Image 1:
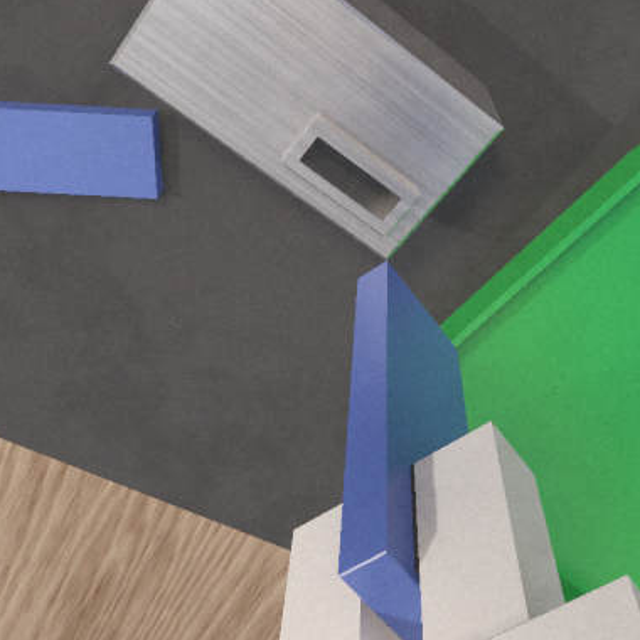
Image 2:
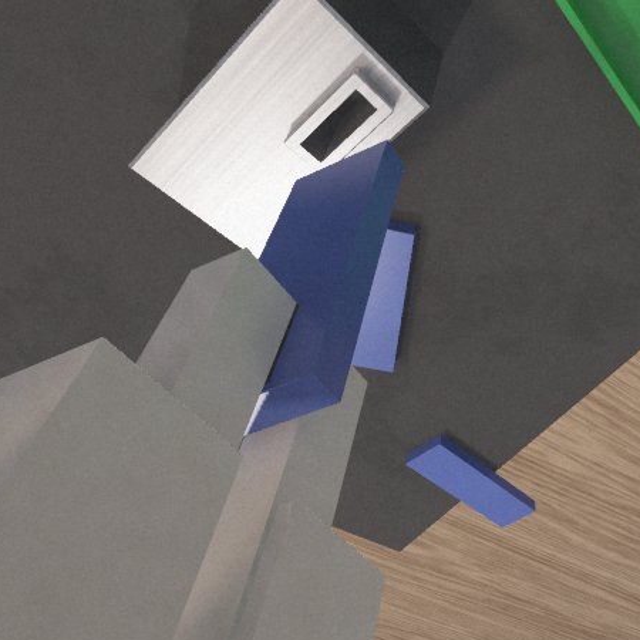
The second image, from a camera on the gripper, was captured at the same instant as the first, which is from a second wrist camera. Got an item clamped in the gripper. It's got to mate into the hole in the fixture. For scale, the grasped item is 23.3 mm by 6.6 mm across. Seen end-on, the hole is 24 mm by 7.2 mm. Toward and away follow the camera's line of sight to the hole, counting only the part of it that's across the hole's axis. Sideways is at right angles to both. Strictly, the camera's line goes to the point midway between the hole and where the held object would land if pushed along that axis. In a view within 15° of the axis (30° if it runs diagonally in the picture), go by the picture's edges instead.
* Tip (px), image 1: [408, 314]
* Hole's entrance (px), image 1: [350, 179]
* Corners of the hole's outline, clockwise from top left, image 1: [317, 136], [401, 198], [382, 221], [298, 160]
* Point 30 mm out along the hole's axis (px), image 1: [346, 233]
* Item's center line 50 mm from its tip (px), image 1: [416, 498]
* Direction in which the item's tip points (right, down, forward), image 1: [0.02, -0.46, 0.89]
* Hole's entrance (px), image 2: [337, 127]
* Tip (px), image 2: [350, 172]
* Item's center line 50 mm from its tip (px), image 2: [294, 320]
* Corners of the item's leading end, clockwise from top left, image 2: [296, 179], [387, 138], [404, 165], [314, 203]
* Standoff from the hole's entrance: 42.6 mm
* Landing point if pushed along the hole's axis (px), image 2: [381, 92]
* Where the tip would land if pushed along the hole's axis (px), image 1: [403, 224]

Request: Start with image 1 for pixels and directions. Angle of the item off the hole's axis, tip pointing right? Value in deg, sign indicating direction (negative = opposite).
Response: 1

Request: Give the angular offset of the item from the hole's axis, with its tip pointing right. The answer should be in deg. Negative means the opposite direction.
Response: 1

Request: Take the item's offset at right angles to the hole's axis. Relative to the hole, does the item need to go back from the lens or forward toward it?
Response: Forward toward the lens, 10.9 mm.

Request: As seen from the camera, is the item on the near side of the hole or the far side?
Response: far

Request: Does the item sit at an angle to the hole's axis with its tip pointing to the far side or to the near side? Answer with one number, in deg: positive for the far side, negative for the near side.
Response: 0

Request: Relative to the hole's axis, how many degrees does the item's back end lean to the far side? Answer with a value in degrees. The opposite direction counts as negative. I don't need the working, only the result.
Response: 0

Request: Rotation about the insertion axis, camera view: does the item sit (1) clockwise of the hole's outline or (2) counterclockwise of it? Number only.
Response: 1

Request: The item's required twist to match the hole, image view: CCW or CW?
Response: CCW

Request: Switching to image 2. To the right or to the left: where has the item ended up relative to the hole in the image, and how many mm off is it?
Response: To the right, 6.4 mm

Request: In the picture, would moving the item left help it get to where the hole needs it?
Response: Yes

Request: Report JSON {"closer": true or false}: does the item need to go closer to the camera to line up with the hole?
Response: {"closer": false}

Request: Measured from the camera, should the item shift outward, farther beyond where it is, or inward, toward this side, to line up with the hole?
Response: Outward
